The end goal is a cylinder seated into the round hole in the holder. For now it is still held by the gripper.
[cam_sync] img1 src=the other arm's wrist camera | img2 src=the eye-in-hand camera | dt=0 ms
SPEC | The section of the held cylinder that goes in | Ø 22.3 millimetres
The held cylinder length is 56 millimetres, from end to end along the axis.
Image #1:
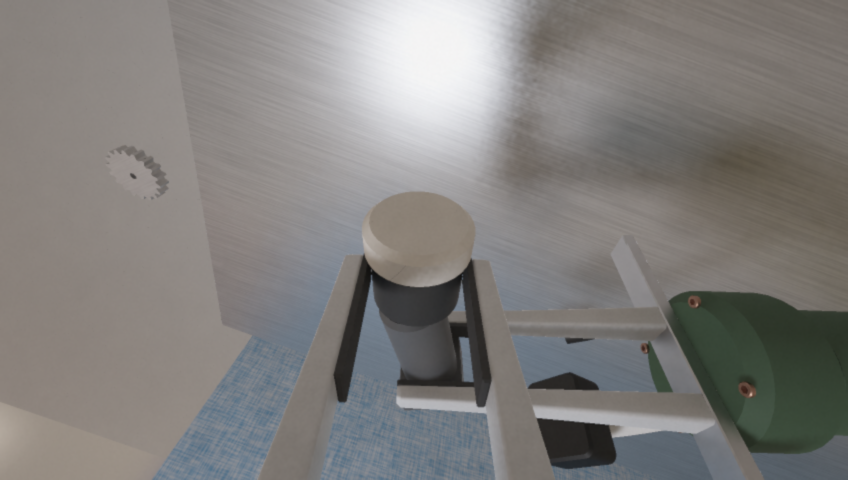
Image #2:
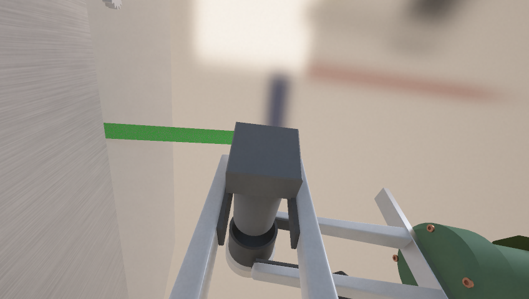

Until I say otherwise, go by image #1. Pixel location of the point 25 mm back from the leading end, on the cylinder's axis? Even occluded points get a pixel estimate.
(422, 341)

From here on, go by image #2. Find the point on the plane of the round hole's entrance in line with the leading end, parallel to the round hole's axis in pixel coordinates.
(252, 223)

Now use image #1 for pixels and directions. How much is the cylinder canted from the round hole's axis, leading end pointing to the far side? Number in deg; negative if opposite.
0.3

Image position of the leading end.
(410, 300)

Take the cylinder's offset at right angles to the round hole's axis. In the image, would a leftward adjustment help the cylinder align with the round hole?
No

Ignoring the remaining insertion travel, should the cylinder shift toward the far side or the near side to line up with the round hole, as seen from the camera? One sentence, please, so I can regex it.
It should shift toward the near side.

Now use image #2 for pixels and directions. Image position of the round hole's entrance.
(253, 226)

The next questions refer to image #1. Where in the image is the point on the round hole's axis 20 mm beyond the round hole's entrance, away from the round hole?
(414, 326)

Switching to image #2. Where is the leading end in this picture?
(253, 216)

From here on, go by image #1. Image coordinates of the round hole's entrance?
(416, 290)

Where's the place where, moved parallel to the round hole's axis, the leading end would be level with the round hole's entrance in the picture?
(410, 288)

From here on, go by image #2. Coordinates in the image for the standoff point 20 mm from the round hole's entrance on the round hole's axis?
(257, 202)
